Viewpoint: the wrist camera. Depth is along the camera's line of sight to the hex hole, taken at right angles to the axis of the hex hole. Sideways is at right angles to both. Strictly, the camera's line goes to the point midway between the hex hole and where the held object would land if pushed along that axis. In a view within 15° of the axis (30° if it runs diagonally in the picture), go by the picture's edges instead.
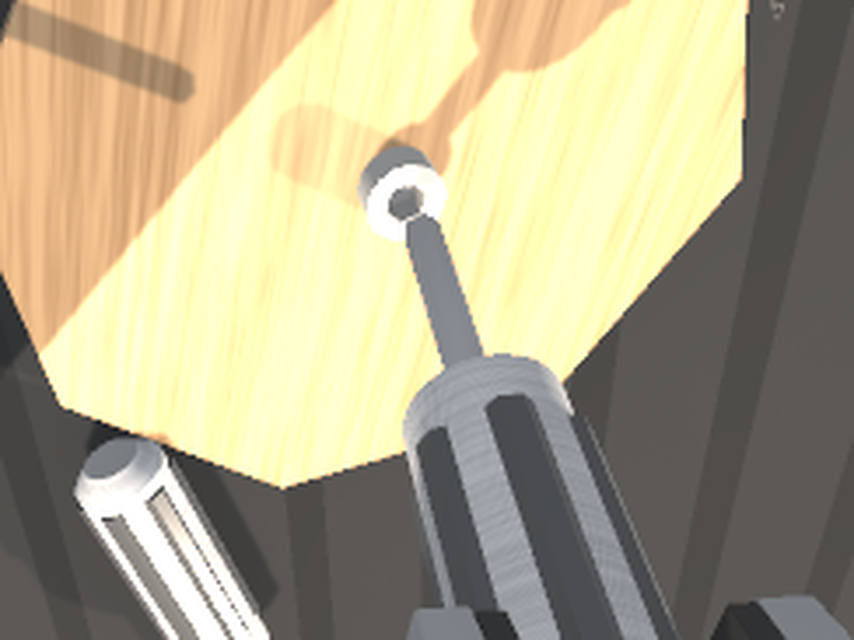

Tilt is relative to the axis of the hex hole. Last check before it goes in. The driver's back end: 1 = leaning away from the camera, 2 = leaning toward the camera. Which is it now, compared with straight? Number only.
1

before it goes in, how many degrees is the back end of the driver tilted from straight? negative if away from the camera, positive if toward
-2°

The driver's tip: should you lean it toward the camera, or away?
away

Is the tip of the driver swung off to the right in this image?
Yes.

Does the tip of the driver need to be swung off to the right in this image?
No.

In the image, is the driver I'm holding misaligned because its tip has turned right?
Yes
